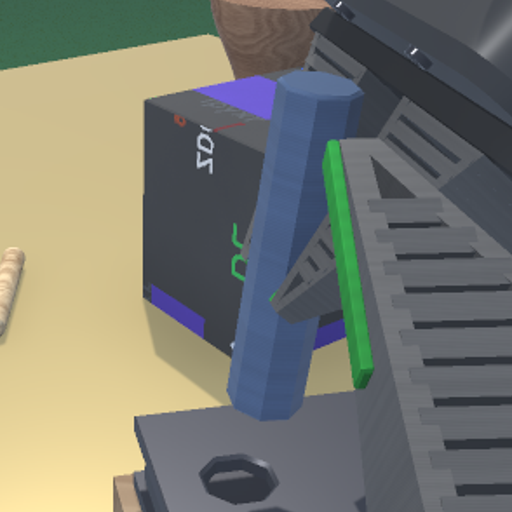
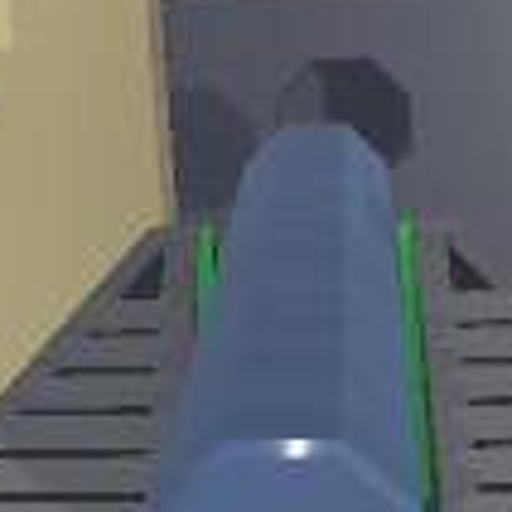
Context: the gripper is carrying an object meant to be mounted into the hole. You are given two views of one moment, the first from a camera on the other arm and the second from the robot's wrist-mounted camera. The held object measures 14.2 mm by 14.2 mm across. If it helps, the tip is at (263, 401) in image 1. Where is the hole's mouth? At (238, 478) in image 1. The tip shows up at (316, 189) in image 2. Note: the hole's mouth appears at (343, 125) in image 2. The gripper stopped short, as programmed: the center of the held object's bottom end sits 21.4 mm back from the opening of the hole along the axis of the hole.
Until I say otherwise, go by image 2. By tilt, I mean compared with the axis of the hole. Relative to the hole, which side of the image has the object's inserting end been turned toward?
Right

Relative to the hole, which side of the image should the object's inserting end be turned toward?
Left

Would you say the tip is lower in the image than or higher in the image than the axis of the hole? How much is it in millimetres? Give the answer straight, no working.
Lower, 3.3 mm

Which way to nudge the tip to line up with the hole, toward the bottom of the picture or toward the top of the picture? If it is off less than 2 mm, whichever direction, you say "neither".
Up

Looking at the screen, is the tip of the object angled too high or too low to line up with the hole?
Too high
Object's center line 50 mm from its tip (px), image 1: (304, 174)
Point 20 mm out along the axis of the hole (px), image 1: (243, 398)
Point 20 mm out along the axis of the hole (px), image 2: (350, 154)
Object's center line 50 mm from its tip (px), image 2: (298, 412)
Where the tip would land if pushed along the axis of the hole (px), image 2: (314, 152)
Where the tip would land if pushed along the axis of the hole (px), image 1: (258, 487)
